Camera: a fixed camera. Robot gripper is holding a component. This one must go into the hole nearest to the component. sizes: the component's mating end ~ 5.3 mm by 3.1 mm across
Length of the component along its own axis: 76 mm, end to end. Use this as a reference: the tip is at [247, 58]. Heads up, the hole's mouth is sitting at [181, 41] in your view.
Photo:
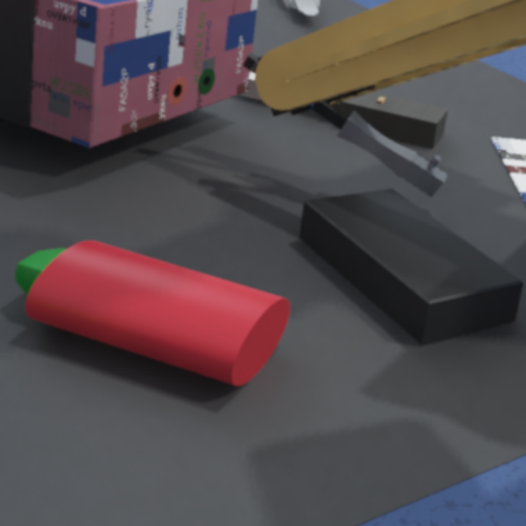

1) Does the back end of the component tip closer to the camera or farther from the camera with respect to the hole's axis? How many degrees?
farther, 24°
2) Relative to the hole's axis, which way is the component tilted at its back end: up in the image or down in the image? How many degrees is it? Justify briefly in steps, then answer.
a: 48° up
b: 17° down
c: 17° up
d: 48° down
Tip at [247, 58]
50 mm back along its center line: [374, 142]
If it were straight, that would be at [380, 99]
The difference has a component of 44.9 px down in the image
At about 3.11 px/mm, that's 44.9 / 3.11 = 14.4 mm
Its back end leans asin(14.4 / 50) = 17° that way, so its tip points up in the image
Final answer: b
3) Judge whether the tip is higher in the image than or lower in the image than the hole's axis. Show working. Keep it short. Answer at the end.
Tip at [247, 58], hole at [181, 41]
Gap along the axis ≈ 25.8 mm
Pushed straight in, it lands at [183, 38]
Its miss has a component of 3.5 px up in the image
Scale that way ≈ 2.97 px/mm
Offset = 3.5 / 2.97 = 1.2 mm
Final answer: higher
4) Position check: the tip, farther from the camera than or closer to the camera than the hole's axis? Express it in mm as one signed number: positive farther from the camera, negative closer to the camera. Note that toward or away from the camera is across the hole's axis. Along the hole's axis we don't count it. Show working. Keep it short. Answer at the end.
Tip at [247, 58], hole at [181, 41]
Gap along the axis ≈ 25.8 mm
Pushed straight in, it lands at [183, 38]
Its miss has a component of 0.7 px farther from the camera
Scale that way ≈ 1.75 px/mm
Offset = 0.7 / 1.75 = 0.4 mm
Final answer: 0.4
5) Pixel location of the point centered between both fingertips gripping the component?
[275, 87]
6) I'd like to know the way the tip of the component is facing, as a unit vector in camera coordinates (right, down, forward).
[-0.83, -0.56, -0.07]
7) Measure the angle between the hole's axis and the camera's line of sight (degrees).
55°
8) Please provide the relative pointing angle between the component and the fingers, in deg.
57°
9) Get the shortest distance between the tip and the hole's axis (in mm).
1.2 mm
